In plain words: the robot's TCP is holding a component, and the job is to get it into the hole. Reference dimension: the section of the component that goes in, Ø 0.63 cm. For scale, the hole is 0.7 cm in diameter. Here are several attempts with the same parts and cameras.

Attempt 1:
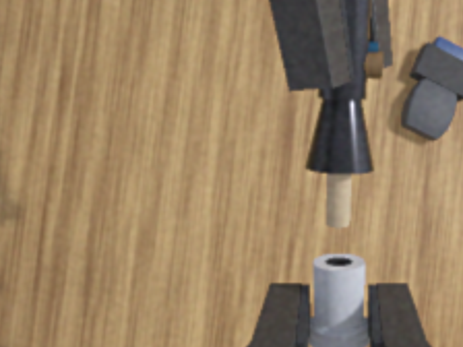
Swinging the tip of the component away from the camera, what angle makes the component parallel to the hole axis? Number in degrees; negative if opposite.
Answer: -1
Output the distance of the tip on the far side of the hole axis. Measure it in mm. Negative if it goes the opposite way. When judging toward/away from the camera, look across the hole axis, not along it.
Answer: 1.3
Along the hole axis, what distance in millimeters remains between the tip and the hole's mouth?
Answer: 9.7 mm

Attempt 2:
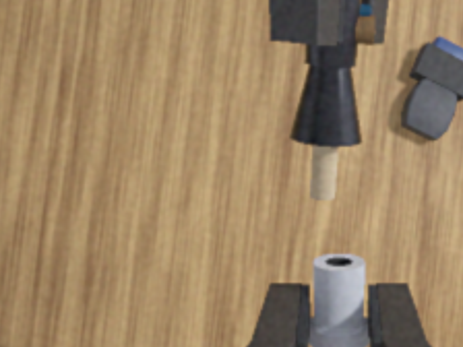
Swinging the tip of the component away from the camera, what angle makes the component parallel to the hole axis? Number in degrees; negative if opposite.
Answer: -6
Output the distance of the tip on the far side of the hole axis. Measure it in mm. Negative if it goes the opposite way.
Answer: -1.6
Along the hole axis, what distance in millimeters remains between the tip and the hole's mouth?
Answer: 17.7 mm

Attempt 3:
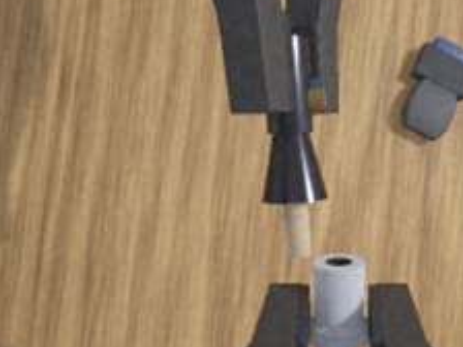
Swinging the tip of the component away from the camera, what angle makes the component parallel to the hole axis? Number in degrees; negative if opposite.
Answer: 7
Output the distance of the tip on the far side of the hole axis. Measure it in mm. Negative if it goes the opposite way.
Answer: 2.0
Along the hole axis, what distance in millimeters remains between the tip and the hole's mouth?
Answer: 1.2 mm

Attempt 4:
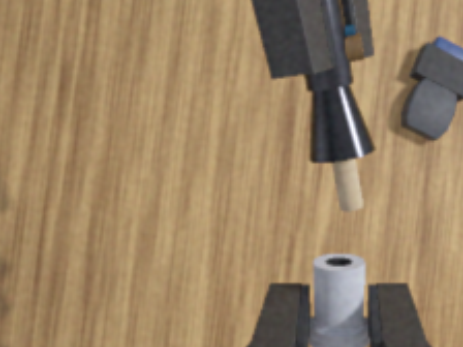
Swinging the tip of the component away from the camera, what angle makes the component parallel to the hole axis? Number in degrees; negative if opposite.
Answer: -4
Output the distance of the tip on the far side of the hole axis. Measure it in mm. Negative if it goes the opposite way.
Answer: 6.5
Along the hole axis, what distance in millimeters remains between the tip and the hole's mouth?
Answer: 12.9 mm

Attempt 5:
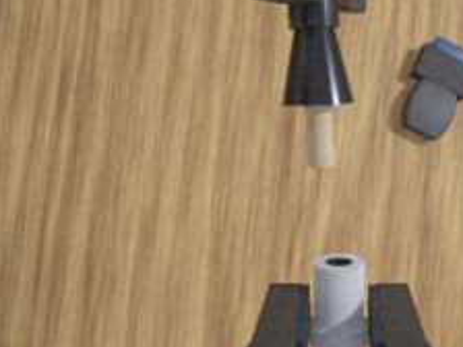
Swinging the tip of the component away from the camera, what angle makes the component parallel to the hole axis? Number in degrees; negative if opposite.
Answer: 1
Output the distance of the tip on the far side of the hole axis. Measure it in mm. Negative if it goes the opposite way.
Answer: -2.2
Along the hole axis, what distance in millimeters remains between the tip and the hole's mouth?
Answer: 25.5 mm

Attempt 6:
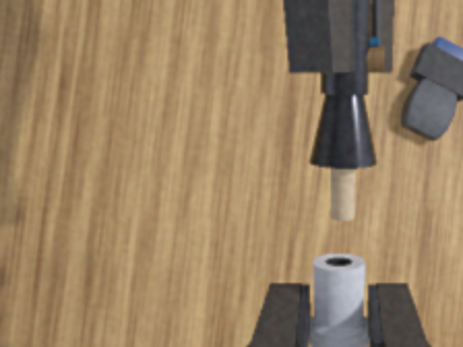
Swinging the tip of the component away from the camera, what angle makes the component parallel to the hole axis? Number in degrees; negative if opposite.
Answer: -2
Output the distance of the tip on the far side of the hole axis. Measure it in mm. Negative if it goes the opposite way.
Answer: 3.9
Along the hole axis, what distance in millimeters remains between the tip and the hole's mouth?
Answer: 10.8 mm

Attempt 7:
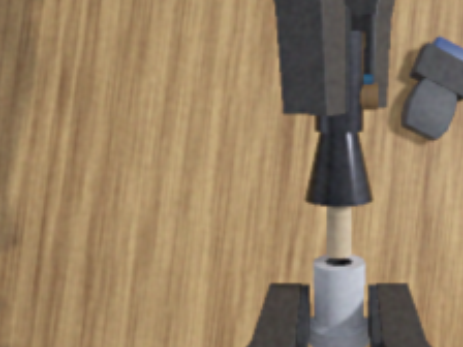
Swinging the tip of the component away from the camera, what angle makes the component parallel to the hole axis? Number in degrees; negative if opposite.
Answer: 0
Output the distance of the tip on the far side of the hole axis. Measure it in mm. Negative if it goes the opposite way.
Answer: 0.0
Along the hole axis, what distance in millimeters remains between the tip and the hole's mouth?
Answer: 2.0 mm

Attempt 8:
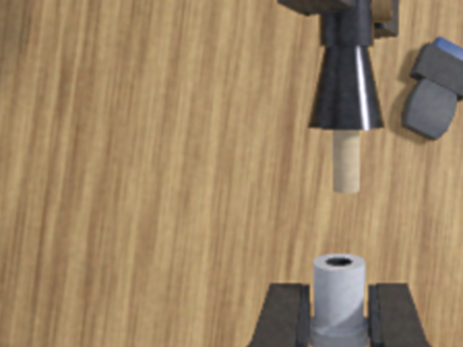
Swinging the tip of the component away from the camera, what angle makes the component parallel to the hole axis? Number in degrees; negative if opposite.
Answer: 0
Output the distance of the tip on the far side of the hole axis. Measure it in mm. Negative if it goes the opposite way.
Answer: -10.4
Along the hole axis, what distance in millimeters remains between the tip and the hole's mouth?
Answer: 21.1 mm
